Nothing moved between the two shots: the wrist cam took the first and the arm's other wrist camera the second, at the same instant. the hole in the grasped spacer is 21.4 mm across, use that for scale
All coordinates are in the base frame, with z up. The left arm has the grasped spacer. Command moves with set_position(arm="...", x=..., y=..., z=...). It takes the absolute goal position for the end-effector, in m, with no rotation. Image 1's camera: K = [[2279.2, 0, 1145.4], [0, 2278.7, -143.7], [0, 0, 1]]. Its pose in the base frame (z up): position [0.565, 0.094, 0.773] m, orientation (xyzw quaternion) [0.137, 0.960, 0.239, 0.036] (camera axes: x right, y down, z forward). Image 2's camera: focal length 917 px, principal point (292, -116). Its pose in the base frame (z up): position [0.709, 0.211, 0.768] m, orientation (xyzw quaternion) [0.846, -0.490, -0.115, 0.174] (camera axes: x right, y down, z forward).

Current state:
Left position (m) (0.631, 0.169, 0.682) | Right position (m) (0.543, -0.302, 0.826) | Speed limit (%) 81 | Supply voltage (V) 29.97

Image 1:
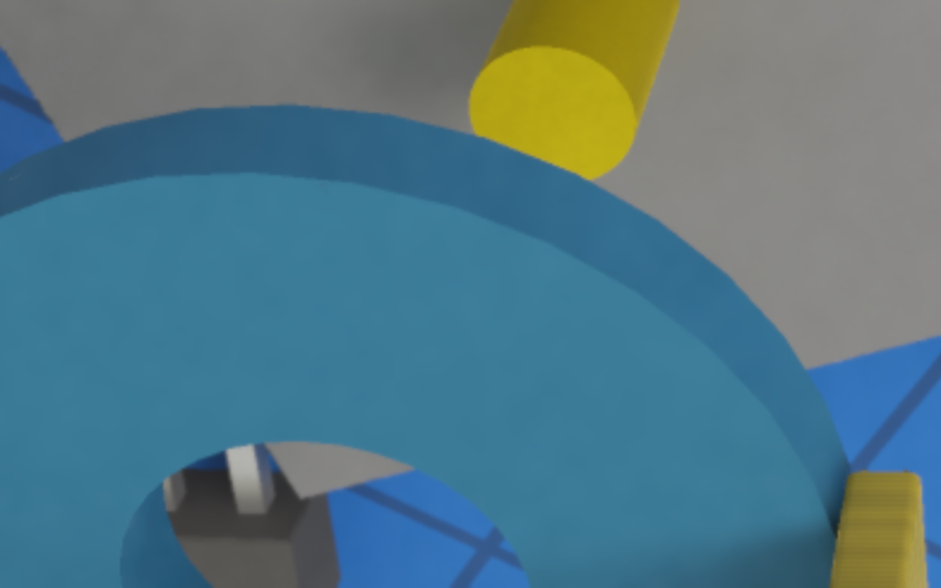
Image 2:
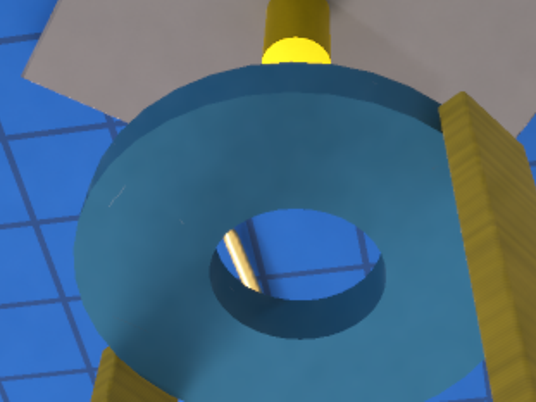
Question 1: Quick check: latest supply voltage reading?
29.97 V
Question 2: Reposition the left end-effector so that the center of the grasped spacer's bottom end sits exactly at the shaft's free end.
set_position(arm="left", x=0.630, y=0.169, z=0.644)
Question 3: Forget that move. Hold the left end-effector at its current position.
set_position(arm="left", x=0.631, y=0.169, z=0.682)
